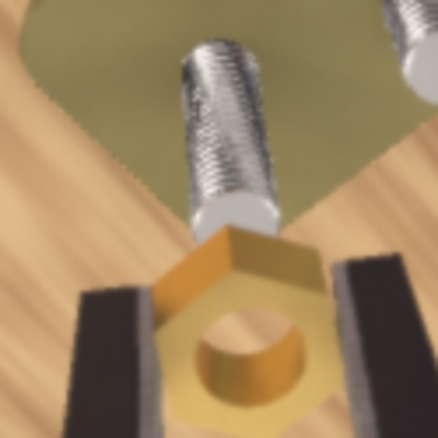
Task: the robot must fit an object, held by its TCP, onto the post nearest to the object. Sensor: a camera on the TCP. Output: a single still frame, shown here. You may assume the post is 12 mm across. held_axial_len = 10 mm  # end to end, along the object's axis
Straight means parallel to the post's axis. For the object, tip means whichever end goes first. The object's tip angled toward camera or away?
away

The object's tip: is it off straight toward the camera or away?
Away, by 7°.

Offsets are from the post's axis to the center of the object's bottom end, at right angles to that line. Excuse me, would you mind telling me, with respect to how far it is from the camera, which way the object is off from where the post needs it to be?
Too near the camera
